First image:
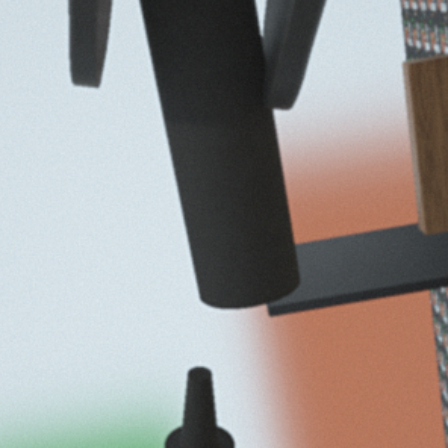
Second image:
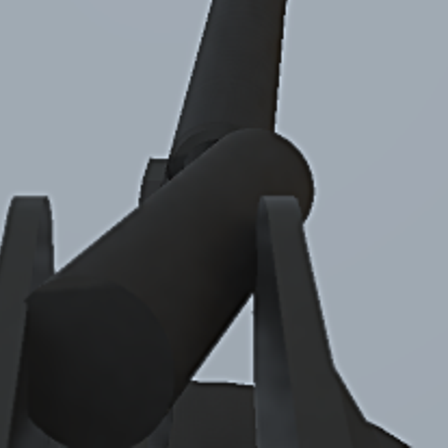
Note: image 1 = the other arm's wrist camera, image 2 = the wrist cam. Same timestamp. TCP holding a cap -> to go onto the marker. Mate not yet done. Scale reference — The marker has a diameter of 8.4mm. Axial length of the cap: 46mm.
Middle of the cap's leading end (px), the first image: (250, 290)
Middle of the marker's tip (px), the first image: (199, 373)
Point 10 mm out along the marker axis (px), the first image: (199, 287)
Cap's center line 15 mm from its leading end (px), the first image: (225, 157)
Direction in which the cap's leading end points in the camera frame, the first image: [0.19, 0.92, 0.34]
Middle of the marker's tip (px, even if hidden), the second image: (200, 268)
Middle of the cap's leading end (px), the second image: (257, 185)
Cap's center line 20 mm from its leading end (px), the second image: (201, 244)
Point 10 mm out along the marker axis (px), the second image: (191, 321)
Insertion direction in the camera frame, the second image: [0.12, -0.24, 0.96]
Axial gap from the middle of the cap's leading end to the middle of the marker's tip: 3 mm
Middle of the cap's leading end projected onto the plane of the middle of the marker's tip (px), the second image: (258, 171)
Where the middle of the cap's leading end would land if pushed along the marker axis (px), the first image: (249, 316)
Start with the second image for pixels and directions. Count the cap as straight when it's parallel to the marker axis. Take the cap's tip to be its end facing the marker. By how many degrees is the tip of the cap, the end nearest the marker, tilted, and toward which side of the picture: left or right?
11.9° to the right
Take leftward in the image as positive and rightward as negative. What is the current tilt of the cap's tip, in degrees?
-11.9°
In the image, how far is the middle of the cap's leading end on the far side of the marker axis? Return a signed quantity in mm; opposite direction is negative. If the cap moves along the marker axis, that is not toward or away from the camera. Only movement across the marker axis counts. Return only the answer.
-12
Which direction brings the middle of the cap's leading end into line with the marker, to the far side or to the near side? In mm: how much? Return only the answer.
12 mm to the far side
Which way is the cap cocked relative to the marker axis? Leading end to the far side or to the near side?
Far side
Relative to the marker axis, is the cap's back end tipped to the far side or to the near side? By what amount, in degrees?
9.2° to the near side
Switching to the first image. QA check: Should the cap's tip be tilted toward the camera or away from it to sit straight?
The tip should be tilted 10.0° away from the camera.
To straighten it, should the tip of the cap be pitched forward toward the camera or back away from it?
The tip should be pitched back away from the camera.
